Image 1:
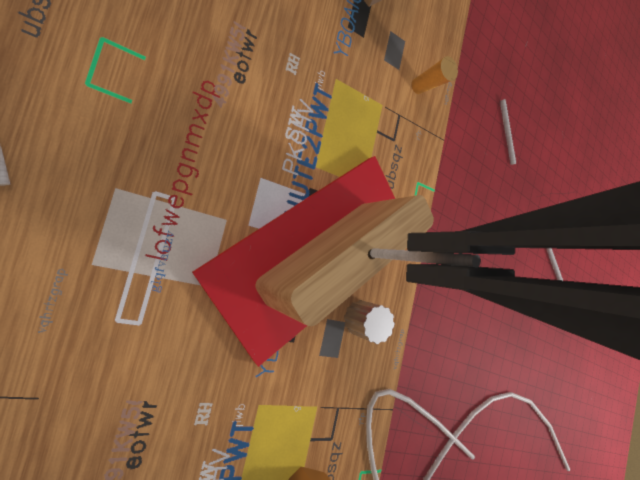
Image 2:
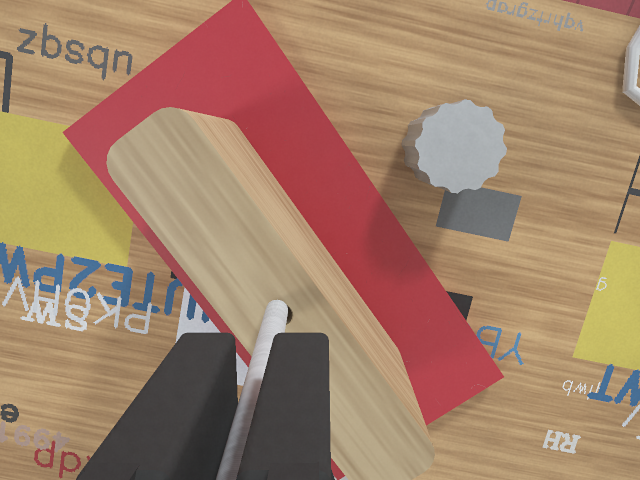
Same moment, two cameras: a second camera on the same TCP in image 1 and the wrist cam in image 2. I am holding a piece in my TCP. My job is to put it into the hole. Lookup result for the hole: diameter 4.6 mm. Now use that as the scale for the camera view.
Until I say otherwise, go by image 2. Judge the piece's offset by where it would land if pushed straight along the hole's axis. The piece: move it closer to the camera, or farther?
Farther
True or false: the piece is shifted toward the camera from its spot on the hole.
True
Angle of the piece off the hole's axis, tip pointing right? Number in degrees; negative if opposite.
-1
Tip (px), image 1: (374, 253)
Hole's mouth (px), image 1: (371, 254)
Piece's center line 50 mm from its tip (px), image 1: (464, 260)
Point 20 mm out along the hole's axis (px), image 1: (401, 255)
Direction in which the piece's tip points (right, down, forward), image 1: [-0.47, -0.02, 0.88]
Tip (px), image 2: (276, 310)
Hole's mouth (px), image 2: (280, 315)
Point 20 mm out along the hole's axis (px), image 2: (269, 360)
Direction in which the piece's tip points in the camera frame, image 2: [-0.02, -0.20, 0.98]
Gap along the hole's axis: 0.2 mm
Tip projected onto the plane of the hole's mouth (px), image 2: (277, 310)
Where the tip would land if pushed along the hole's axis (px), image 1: (373, 253)
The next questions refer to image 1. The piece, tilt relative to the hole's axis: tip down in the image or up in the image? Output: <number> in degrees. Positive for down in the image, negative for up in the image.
-1
